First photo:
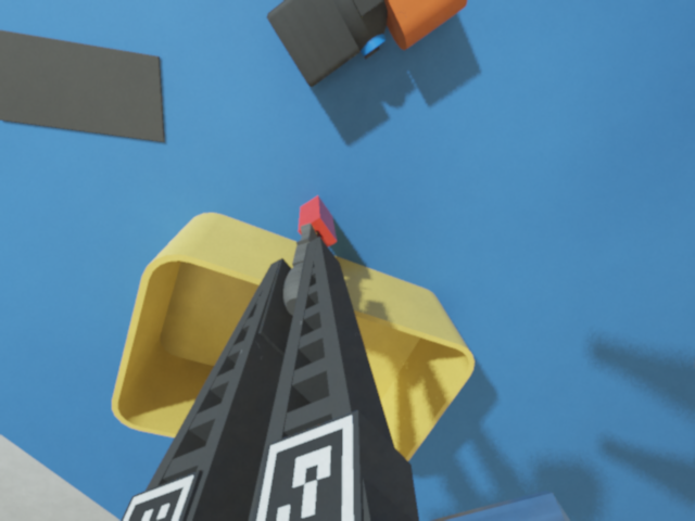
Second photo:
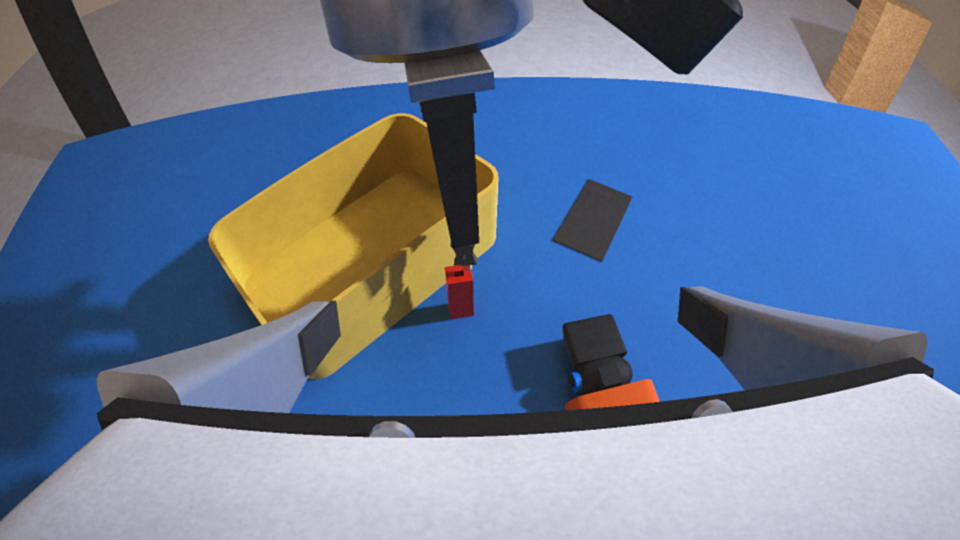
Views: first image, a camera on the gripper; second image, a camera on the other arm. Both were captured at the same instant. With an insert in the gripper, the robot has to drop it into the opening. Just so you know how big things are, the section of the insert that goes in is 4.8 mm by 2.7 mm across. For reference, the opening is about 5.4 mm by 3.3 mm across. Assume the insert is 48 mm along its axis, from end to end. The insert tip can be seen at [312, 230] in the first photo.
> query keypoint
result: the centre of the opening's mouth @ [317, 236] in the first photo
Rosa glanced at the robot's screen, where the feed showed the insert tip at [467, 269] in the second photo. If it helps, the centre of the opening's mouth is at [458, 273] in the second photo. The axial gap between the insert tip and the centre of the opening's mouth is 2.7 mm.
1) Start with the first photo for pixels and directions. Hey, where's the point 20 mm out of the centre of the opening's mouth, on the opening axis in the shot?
[318, 256]

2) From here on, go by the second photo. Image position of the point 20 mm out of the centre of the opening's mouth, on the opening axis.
[457, 248]

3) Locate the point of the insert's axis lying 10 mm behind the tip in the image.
[464, 254]

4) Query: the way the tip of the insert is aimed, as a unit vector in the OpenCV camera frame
[0.08, 0.68, 0.73]

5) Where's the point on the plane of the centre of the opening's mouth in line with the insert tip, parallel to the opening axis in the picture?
[467, 272]

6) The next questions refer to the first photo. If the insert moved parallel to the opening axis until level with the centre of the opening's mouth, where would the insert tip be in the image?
[312, 228]

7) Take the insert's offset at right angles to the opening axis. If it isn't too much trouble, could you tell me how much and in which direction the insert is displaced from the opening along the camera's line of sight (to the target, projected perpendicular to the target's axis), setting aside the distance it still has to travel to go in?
3.6 mm toward the camera

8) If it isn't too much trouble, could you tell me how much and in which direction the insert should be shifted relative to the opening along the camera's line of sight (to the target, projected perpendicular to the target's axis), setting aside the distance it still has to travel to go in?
3.6 mm away from the camera

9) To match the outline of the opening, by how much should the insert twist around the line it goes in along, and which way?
Anticlockwise, 12.4°.

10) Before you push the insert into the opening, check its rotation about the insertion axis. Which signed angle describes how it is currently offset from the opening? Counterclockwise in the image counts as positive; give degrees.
-12.4°

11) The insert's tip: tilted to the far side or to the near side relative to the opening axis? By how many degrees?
7.5 deg to the near side

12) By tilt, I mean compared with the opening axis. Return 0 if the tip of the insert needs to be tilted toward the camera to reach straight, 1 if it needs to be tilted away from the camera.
1

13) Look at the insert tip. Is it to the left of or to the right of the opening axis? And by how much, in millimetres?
2.2 mm left

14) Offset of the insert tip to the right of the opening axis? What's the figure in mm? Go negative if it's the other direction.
-2.2
